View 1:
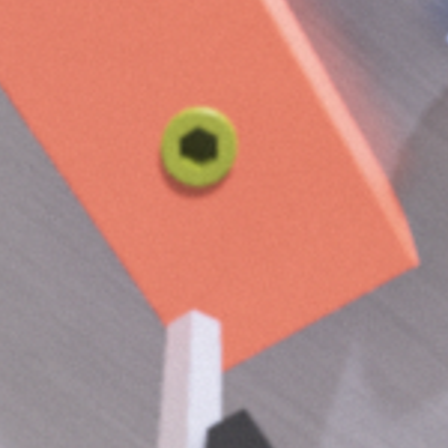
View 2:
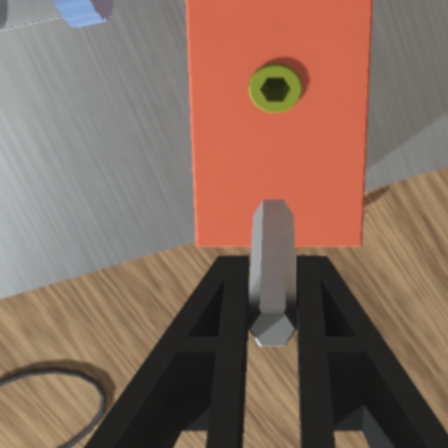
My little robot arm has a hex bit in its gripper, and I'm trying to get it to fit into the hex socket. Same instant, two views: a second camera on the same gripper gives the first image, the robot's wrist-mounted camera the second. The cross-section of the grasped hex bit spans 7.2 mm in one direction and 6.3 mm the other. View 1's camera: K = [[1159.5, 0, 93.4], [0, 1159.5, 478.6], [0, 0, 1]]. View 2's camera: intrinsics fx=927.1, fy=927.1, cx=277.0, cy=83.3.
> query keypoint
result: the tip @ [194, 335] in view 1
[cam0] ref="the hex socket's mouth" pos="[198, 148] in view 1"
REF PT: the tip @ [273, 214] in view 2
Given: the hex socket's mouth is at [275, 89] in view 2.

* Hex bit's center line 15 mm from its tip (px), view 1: [192, 396]
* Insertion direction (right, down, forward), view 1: [0.14, -0.49, 0.86]
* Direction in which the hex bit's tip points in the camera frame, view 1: [0.09, -0.56, 0.82]
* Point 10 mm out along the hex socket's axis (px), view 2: [275, 106]
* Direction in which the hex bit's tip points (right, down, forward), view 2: [0.00, -0.32, 0.95]
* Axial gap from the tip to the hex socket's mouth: 68.9 mm
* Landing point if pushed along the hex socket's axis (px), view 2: [274, 63]
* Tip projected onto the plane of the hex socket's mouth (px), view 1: [221, 182]
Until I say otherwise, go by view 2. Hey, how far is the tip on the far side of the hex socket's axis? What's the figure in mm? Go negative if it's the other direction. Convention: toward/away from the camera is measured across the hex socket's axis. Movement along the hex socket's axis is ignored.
-7.1
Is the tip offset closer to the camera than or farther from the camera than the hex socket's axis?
Closer
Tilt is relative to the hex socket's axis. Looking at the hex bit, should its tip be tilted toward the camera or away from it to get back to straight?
toward
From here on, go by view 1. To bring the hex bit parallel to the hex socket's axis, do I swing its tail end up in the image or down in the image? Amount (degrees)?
4° up
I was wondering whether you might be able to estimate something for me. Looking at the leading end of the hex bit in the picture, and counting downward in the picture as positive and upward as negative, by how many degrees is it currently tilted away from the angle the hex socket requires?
-4°
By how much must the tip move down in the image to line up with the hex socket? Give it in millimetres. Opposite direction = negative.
-5.6
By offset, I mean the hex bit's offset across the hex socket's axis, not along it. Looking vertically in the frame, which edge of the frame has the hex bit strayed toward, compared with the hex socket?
The bottom edge
